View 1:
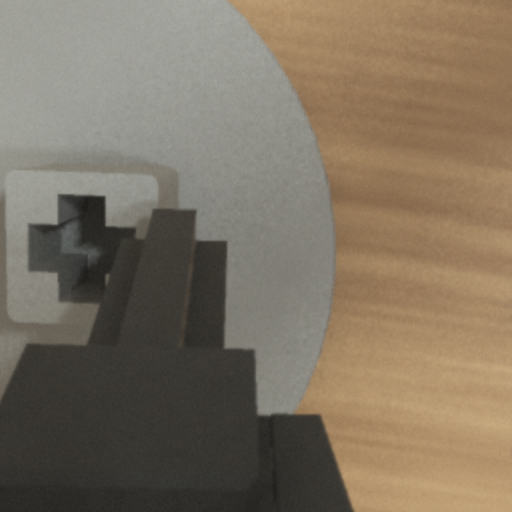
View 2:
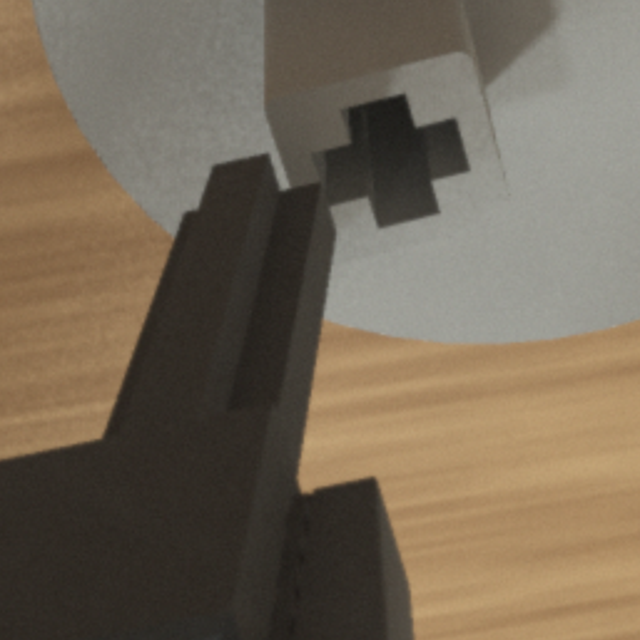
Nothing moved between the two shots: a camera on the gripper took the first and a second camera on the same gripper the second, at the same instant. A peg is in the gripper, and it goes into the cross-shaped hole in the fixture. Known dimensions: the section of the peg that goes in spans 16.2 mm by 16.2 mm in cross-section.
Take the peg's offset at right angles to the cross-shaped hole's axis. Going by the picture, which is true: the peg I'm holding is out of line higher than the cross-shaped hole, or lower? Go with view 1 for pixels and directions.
lower

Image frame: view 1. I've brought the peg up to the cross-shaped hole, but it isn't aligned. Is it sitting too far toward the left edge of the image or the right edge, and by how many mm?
The right edge, 16 mm

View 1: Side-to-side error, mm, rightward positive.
16 mm

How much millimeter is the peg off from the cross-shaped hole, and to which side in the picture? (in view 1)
16 mm to the right

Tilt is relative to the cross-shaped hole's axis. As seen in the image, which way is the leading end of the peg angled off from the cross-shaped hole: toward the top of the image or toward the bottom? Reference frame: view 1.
top

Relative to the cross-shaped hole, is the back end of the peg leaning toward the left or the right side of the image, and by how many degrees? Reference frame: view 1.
Toward the right side, 3 degrees

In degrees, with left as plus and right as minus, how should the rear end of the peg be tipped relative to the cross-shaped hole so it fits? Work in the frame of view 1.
+3°

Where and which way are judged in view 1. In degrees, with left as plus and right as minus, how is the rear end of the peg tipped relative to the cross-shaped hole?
-3°
